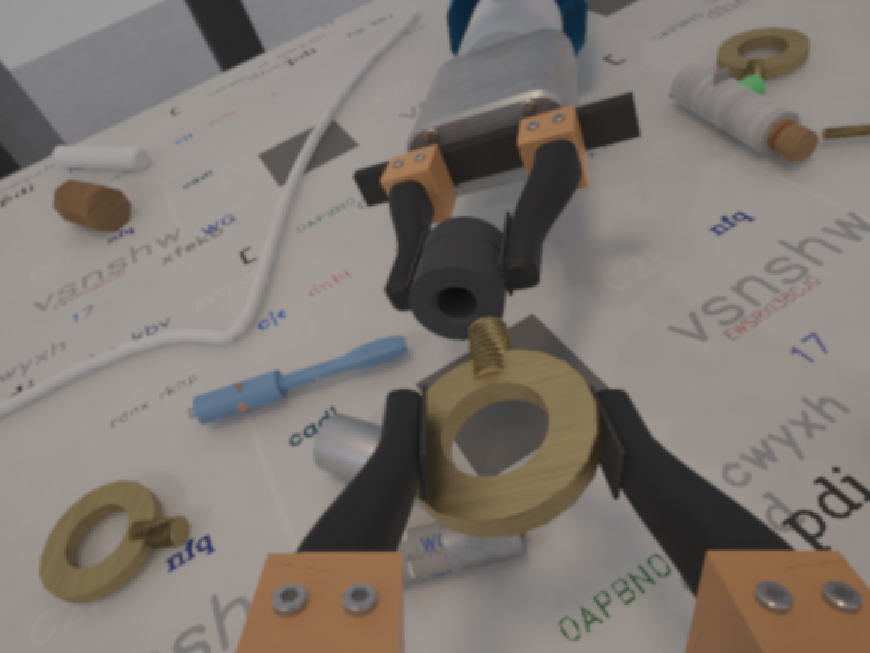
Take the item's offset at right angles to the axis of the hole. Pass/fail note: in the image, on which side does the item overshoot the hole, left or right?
Right
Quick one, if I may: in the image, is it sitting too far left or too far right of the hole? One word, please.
right
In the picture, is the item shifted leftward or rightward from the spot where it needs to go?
It's shifted rightward.
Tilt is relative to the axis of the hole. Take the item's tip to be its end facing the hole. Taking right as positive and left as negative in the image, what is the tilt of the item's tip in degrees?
-10°
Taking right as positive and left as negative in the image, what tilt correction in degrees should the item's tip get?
10°
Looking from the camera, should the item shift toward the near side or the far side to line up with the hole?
Far side
